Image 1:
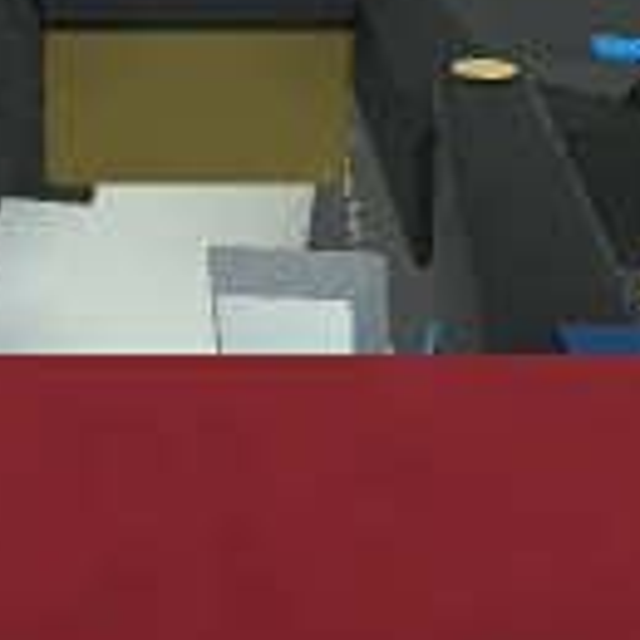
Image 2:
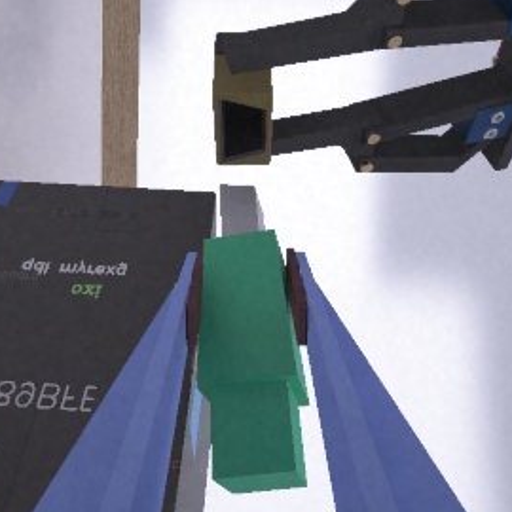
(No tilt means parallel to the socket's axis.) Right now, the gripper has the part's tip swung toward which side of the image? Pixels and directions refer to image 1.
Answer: Left

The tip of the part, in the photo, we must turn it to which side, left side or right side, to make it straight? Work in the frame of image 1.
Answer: right

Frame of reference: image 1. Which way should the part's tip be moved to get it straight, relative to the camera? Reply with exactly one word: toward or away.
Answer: toward

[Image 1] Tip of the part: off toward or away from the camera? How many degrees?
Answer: Away, 3°

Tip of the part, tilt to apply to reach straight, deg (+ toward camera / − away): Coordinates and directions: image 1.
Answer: 3°

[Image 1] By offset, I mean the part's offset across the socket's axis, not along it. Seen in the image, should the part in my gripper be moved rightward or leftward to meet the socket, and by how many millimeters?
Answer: Leftward, 10.2 mm

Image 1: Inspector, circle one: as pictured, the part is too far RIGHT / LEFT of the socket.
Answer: Right

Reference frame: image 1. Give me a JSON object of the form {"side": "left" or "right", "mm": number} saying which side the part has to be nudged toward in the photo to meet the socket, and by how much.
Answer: {"side": "left", "mm": 10.2}
